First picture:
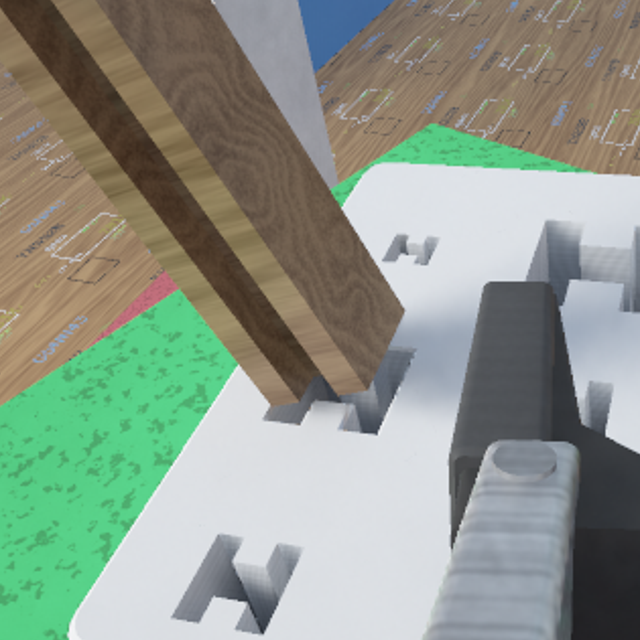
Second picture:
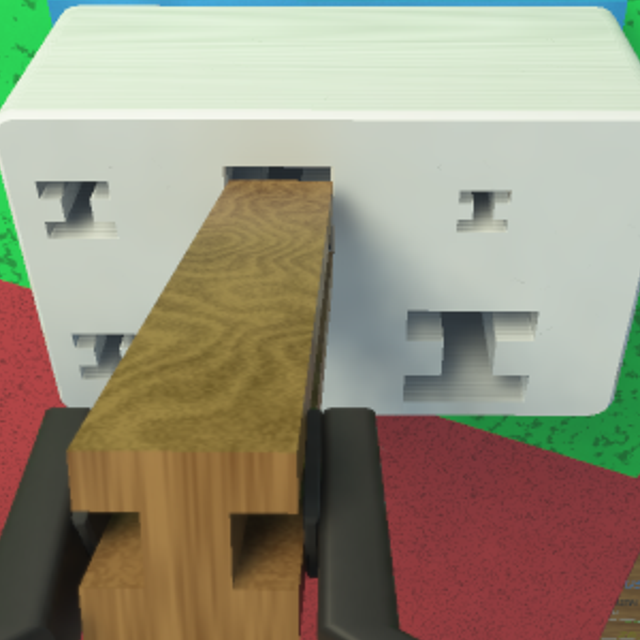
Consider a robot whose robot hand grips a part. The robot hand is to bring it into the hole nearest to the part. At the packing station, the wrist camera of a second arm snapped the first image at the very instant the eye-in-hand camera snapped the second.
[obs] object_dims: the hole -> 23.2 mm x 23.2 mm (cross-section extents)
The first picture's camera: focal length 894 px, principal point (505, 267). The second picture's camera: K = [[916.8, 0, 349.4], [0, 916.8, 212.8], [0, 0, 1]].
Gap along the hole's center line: 6.5 mm
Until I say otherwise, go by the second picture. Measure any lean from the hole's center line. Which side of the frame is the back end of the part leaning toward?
Left
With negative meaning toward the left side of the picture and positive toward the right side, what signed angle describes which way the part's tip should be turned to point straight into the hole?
-3°
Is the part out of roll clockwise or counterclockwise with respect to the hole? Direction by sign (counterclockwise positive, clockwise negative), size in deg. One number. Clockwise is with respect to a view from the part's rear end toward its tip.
0
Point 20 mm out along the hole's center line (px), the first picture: (322, 308)
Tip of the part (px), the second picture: (281, 230)
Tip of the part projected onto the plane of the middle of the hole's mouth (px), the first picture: (346, 380)
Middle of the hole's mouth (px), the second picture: (280, 211)
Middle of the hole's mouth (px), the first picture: (342, 383)
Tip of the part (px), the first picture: (340, 357)
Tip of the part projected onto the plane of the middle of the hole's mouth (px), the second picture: (283, 213)
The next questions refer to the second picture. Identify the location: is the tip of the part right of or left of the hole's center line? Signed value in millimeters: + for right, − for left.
0.8
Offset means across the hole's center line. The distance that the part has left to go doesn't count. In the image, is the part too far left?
No
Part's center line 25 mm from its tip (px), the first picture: (273, 261)
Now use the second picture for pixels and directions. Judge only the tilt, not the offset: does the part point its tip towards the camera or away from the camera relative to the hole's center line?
Away
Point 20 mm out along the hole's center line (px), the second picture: (274, 266)
